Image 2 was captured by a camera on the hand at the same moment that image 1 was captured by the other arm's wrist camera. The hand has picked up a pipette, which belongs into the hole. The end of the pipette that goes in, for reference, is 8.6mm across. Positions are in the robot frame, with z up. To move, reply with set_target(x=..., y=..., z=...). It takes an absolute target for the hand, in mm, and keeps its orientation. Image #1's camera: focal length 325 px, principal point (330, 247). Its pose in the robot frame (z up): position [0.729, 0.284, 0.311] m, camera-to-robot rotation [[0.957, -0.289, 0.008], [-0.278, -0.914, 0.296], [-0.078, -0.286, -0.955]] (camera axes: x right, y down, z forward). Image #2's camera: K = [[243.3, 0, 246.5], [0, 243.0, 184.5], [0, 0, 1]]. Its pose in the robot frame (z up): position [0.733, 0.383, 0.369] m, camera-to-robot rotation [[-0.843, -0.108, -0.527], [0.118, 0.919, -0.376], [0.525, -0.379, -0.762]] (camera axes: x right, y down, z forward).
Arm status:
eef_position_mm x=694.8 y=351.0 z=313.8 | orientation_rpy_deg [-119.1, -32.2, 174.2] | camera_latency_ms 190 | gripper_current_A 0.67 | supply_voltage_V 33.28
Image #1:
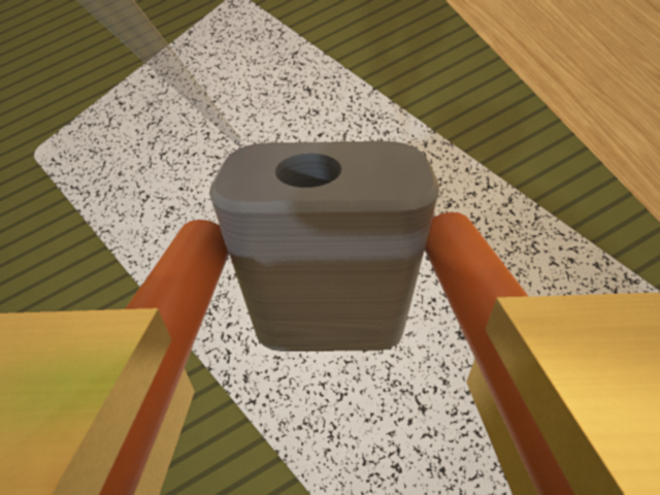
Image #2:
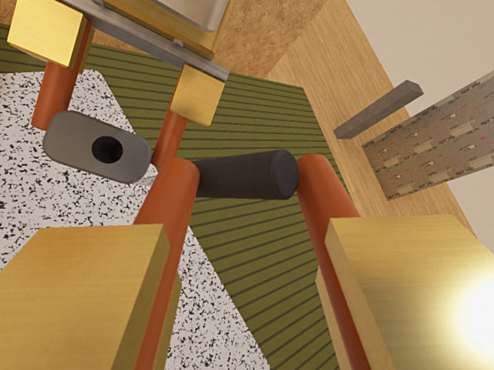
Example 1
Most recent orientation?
[-119.1, -32.2, 174.2]
